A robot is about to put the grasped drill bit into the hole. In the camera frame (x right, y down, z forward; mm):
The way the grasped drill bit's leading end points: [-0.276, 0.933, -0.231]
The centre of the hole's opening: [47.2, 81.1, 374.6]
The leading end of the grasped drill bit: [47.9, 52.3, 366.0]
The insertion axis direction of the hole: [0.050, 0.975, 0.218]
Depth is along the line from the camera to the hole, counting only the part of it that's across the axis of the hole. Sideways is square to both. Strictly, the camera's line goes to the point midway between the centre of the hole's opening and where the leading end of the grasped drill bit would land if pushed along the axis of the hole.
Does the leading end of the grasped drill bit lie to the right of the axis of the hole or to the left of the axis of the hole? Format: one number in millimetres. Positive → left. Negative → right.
-2.4

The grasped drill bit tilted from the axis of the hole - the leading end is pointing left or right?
Left

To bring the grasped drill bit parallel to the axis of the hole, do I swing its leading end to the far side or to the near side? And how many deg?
29 deg to the far side

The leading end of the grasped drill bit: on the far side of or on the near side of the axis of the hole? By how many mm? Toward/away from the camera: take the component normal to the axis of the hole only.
1.8 mm to the near side
